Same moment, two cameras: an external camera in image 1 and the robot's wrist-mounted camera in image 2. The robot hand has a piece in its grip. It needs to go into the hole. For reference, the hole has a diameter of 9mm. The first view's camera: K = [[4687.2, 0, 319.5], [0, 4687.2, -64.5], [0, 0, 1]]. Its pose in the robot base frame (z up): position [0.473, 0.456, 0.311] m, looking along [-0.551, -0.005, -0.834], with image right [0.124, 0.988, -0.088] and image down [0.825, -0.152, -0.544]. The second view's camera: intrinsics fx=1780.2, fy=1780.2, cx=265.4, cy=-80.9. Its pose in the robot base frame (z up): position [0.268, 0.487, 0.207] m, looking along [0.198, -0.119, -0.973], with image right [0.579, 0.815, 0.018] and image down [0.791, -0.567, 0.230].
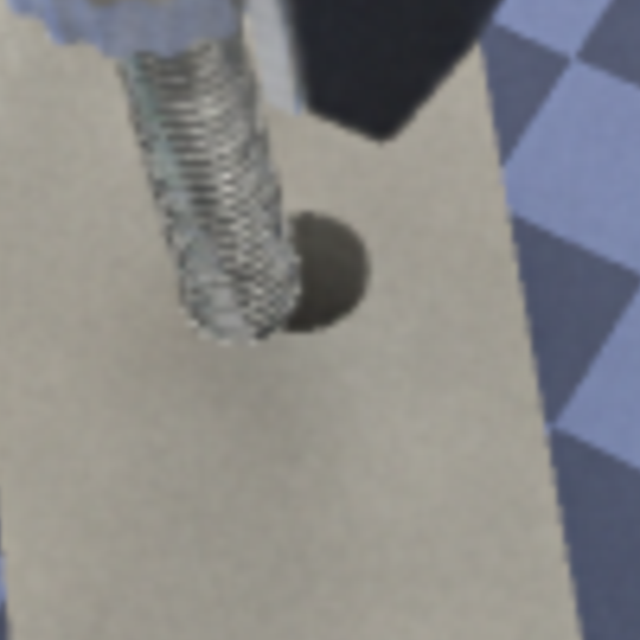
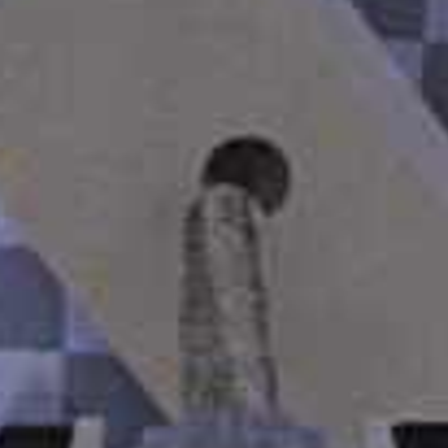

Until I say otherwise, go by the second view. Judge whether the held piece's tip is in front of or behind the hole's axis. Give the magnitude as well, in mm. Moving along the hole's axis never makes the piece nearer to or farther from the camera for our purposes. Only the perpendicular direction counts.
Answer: Behind, 3.7 mm
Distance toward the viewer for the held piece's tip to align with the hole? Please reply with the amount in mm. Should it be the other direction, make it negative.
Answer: 3.7
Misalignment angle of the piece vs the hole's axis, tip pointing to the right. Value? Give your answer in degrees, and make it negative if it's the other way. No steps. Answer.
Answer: -1
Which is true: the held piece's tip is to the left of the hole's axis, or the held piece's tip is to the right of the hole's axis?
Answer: Left
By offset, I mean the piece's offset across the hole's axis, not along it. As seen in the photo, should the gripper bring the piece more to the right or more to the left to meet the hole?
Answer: It should bring it more to the right.
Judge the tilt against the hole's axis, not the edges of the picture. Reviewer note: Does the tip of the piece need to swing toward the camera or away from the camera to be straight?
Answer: The tip needs to swing 3° away from the camera.
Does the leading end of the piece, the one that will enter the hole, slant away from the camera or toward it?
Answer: toward
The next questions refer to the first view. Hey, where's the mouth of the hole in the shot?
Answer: (302, 272)
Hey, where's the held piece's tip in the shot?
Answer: (241, 293)
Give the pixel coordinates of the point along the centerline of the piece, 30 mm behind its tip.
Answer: (187, 73)
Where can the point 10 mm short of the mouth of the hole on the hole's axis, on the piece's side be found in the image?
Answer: (288, 195)
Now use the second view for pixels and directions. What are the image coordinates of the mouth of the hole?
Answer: (246, 178)
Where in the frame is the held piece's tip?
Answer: (222, 219)
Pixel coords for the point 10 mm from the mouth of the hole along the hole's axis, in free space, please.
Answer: (247, 219)
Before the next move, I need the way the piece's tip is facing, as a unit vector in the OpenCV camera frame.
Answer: [-0.04, -0.27, 0.96]
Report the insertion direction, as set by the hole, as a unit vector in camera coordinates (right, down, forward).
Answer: [-0.02, -0.23, 0.97]
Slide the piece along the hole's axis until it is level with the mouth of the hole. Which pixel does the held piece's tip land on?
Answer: (222, 214)
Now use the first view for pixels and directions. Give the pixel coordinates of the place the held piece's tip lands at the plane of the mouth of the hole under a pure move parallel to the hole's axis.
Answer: (243, 303)
